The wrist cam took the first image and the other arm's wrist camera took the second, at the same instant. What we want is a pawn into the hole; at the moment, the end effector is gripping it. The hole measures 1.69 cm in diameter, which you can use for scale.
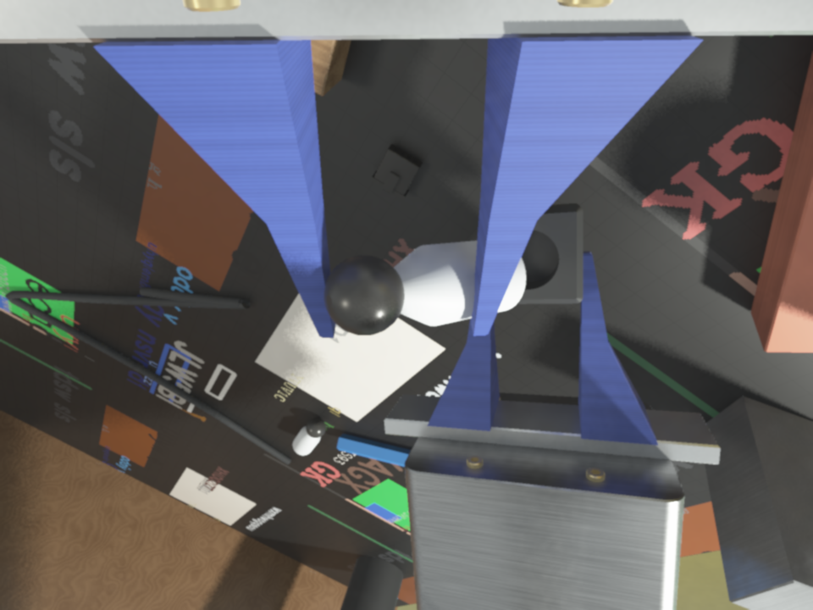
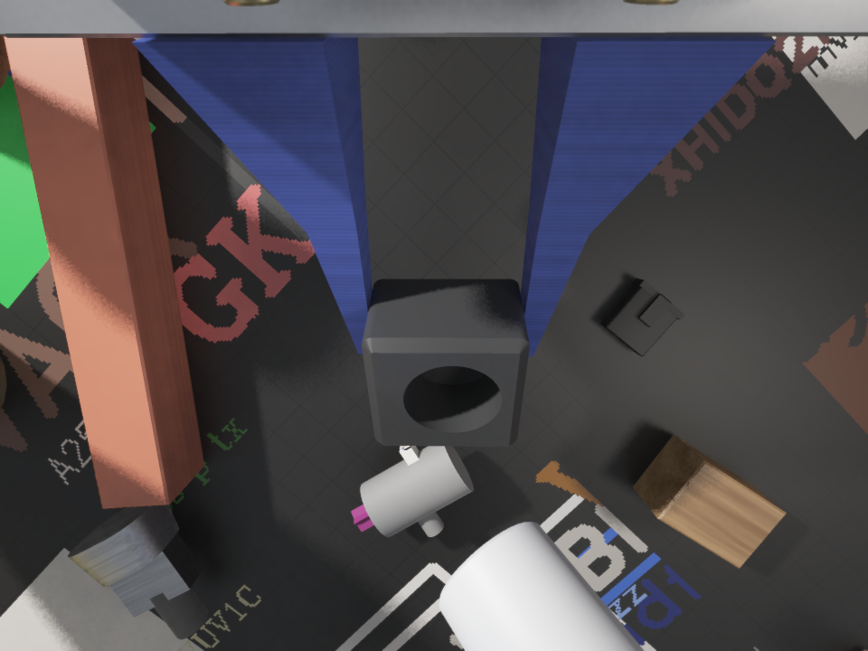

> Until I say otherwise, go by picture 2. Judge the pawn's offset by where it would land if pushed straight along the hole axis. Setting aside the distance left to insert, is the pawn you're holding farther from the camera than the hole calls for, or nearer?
Farther
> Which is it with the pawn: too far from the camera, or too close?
Too far from the camera, 1 mm.
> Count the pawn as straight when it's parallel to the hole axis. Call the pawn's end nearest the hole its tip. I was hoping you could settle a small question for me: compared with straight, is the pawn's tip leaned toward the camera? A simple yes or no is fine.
Yes
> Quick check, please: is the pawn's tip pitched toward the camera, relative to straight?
Yes
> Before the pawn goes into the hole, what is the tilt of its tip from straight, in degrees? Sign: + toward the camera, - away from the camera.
+6°
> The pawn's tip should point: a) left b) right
b
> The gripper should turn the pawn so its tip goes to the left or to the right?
So the tip goes to the right.
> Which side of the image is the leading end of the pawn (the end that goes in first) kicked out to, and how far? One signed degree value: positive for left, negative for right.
34°
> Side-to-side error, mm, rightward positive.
5 mm
